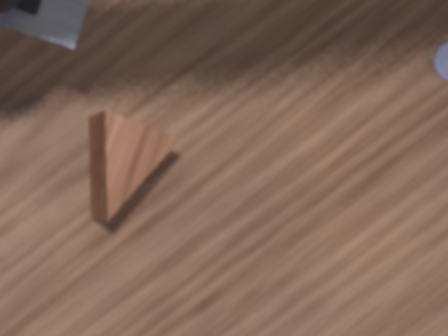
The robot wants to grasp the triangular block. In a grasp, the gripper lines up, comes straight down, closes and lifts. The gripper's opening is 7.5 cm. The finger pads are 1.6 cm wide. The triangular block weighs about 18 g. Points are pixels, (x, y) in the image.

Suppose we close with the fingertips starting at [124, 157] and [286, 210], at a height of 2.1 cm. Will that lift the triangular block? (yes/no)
no
